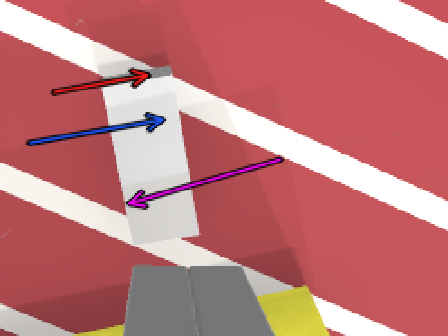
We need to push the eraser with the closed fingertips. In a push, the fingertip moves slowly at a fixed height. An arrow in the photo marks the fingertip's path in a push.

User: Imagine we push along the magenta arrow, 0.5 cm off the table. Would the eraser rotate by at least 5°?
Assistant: Yes
